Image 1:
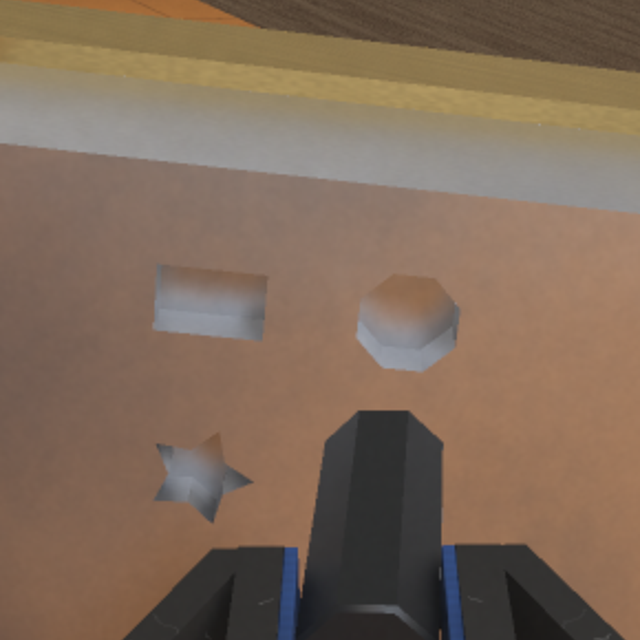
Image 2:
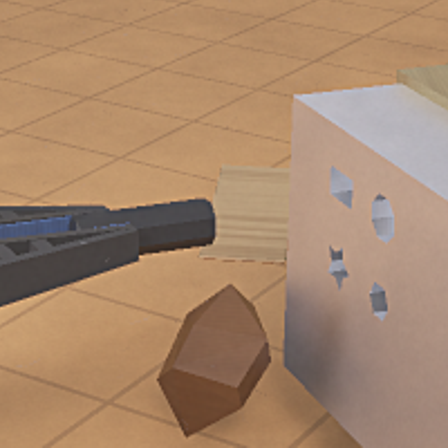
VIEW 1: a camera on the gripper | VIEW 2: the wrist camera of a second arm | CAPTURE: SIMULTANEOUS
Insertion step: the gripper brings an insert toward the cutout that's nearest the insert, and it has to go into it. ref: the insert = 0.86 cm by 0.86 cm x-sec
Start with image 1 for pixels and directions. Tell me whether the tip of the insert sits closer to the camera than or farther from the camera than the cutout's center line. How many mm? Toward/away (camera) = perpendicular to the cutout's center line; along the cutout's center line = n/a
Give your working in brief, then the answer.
Image 1: tip at x=384, y=461, cutout at x=408, y=323
Image 2: tip at x=209, y=221, cutout at x=382, y=218
Let g be the gap along the axis, d the offset away from image 1's camera, and s the offset to the right in image 1
s ≈ -2.6 mm
In image 1 it looks 9.9 mm out along the axis: 0.36 g + 0.93 d + 0.02 s = 9.9
In image 2 it looks 33.6 mm out along the axis: 0.89 g + 0.12 d - 0.44 s = 33.6
Solving: g = 37.0 mm, d = -3.6 mm
Final answer: 3.6 mm closer
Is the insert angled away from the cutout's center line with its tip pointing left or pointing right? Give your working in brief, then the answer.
Tip at x=384, y=461
20 mm back along its center line: x=372, y=604
If it were straight, that would be at x=388, y=600
The difference has a component of 16.7 px left
At about 15.84 px/mm, that's 16.7 / 15.84 = 1.1 mm
Its tail end leans asin(1.1 / 20) = 3° that way, so its tip points right
Final answer: Right
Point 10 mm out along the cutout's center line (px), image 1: x=411, y=365
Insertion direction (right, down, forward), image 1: [-0.02, -0.50, 0.87]
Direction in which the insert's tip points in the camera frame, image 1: [0.03, -0.51, 0.86]
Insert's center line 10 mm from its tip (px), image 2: x=160, y=227
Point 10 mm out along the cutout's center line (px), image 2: x=339, y=224
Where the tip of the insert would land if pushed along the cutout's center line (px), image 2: x=376, y=197
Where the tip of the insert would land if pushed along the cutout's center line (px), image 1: x=378, y=285
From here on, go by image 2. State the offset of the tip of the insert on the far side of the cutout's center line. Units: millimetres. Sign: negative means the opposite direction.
+1.5
